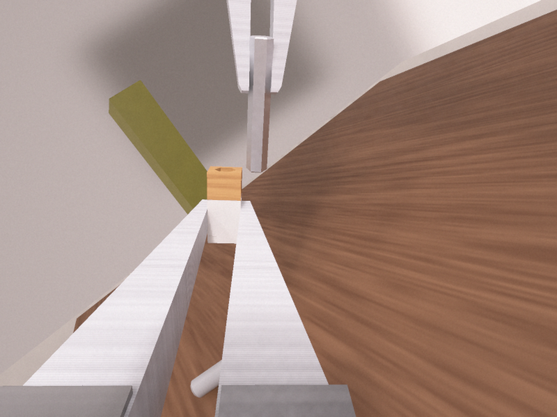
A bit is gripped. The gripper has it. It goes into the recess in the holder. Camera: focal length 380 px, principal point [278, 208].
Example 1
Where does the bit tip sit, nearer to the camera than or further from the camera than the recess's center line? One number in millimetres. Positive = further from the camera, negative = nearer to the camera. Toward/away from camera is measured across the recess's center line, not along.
-1.9

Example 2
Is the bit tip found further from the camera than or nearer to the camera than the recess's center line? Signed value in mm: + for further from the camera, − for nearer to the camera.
-1.9

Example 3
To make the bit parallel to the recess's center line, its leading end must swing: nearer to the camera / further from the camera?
Nearer

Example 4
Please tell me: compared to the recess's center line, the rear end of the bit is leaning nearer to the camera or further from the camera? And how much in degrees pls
Nearer, 11°
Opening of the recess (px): [225, 169]
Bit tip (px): [256, 169]
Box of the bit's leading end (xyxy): [246, 165, 266, 173]
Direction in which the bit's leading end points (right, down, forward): [-0.06, 0.88, 0.48]
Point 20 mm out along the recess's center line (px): [225, 106]

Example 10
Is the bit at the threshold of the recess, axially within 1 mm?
Yes
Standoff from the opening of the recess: 0.7 mm
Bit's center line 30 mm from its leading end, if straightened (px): [259, 70]
